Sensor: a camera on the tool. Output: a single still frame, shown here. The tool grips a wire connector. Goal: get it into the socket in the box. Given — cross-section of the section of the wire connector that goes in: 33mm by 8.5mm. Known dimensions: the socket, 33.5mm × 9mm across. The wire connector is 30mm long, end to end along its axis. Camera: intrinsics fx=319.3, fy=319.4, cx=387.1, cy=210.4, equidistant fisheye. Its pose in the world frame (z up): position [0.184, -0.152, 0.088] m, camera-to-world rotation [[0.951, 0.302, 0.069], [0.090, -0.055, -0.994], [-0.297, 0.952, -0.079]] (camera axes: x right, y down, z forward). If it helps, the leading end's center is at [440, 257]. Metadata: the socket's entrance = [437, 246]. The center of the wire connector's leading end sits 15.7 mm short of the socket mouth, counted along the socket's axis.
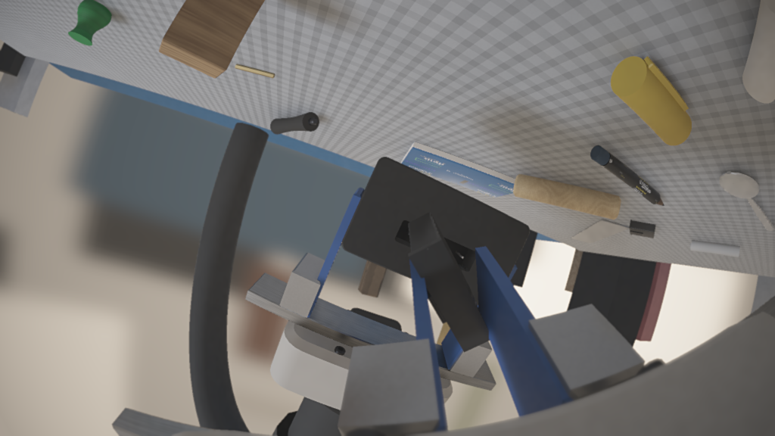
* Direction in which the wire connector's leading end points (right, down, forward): [0.03, -0.25, 0.97]
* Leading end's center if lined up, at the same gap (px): [446, 256]
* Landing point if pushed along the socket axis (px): [432, 248]
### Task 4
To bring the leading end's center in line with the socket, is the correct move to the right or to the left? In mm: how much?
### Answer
Right, 1.9 mm
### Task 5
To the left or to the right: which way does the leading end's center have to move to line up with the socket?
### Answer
Right
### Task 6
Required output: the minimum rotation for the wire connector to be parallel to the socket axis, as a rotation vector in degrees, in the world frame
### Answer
[-10, 0, -1]
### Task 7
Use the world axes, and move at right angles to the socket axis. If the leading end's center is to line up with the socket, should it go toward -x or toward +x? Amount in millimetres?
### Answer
+x, 1.7 mm
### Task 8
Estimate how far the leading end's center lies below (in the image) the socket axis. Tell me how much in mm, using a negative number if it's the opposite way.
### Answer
0.5
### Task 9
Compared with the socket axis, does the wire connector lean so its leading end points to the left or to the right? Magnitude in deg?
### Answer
Right, 4.0°
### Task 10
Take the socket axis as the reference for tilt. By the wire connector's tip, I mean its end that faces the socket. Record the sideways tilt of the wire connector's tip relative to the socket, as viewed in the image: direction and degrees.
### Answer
Right, 4.0°
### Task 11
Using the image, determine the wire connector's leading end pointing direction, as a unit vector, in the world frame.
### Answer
[0.02, -0.95, -0.32]
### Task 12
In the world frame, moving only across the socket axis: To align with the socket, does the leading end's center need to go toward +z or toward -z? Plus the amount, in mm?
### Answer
-z, 1.0 mm
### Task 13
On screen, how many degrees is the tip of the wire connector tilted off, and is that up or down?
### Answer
8.8°, up
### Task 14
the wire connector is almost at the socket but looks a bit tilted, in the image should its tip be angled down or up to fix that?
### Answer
its tip should be angled down.
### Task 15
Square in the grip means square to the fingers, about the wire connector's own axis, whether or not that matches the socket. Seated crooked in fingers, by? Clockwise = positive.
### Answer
-20.0°
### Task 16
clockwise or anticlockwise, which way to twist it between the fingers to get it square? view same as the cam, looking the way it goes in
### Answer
clockwise
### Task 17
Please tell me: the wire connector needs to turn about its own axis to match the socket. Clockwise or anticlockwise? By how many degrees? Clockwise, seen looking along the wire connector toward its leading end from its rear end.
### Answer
Anticlockwise, 36.3°
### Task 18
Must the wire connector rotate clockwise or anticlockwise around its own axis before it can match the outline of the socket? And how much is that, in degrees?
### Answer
Anticlockwise, 36.3°
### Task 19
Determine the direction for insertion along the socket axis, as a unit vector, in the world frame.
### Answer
[0.00, -0.99, -0.16]
